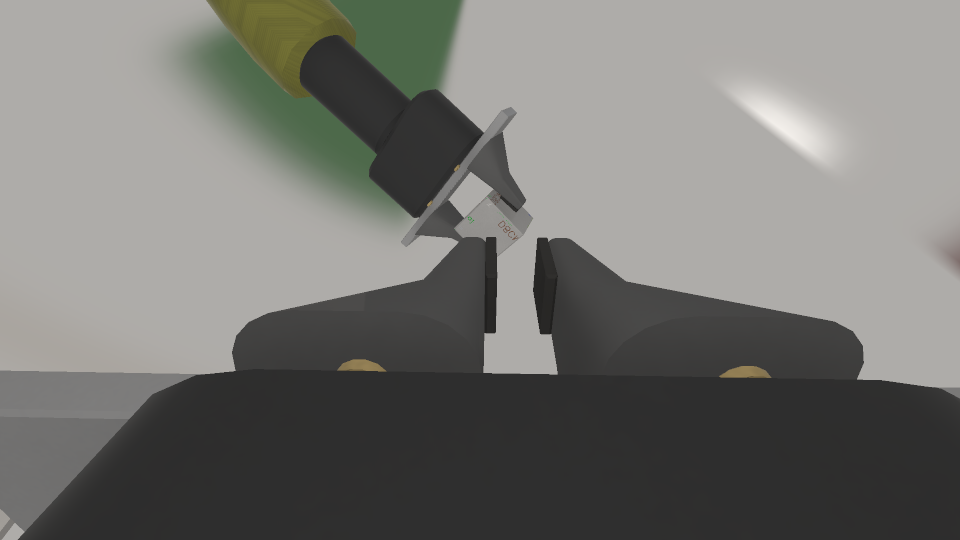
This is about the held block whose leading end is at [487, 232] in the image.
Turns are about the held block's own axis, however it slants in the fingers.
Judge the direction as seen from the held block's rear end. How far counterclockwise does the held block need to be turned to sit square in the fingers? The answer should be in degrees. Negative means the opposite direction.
-4.6

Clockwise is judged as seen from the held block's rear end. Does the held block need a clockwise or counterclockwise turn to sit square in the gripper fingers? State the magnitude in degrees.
clockwise, 4.6°

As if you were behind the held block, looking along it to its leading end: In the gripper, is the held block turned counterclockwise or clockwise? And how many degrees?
counterclockwise, 4.6°

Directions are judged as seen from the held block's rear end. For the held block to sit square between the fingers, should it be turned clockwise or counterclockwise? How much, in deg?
clockwise, 4.6°
